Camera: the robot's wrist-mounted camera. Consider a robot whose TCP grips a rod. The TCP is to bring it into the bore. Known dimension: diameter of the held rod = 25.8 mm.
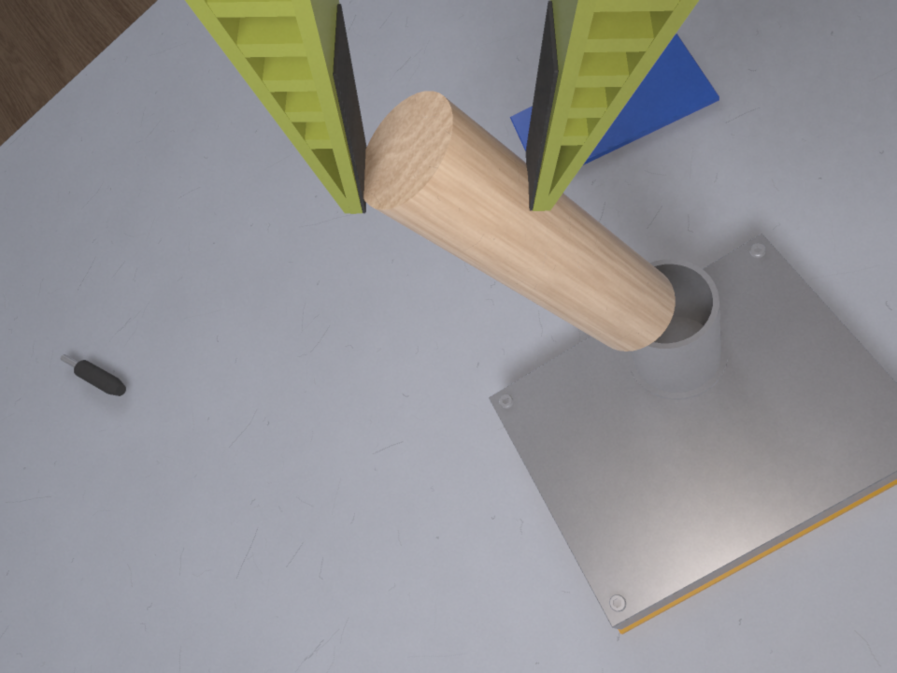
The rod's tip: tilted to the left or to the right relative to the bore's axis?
right
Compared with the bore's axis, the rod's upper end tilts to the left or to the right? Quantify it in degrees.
left, 21°
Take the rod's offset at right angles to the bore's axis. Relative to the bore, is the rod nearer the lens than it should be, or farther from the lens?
Nearer
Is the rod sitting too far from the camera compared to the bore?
No
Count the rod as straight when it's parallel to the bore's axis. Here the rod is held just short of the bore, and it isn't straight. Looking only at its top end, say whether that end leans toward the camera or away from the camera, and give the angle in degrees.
Away from the camera, 2°
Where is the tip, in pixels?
(632,308)
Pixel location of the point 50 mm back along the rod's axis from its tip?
(532,239)
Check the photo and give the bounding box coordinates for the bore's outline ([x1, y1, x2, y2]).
[622, 264, 712, 343]
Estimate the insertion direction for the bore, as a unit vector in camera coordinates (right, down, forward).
[0.34, 0.38, 0.86]
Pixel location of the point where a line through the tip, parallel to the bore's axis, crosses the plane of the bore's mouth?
(638,326)
